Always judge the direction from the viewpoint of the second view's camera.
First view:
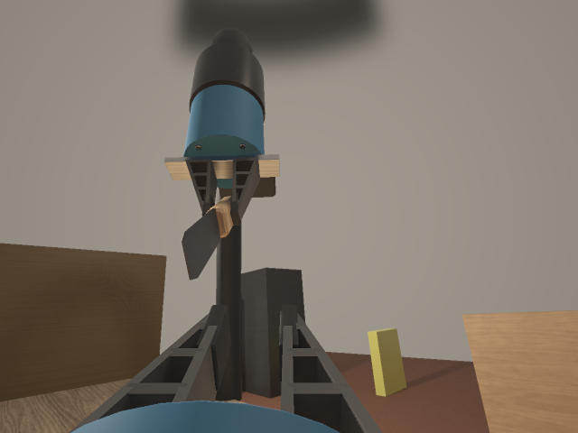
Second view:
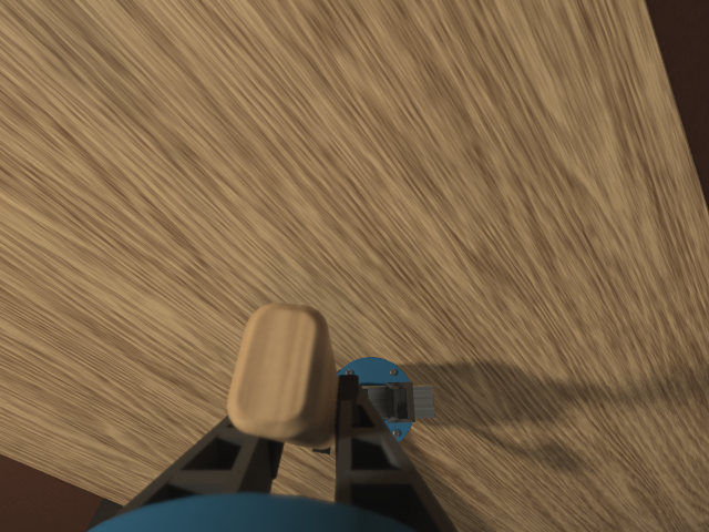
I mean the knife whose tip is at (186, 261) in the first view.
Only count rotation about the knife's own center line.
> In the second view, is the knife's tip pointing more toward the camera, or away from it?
Away

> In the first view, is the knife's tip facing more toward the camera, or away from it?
Toward

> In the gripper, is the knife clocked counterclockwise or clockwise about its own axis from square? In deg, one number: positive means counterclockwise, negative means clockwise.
-5.5

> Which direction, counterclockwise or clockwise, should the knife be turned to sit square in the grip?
Counterclockwise
